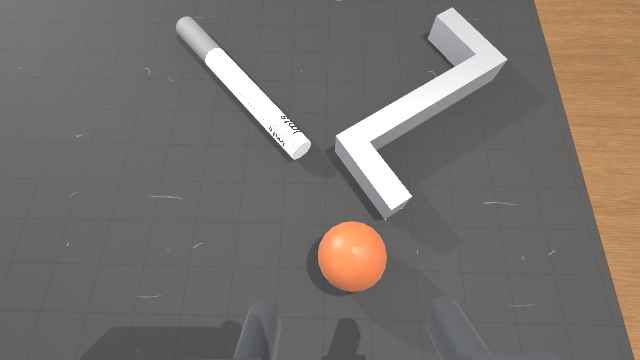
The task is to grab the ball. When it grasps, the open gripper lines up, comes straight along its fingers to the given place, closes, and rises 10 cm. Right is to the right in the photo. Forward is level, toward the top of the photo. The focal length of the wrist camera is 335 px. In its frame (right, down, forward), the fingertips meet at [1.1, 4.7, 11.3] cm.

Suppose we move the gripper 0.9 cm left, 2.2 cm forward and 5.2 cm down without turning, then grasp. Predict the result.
A finger hits the ball on the way in.
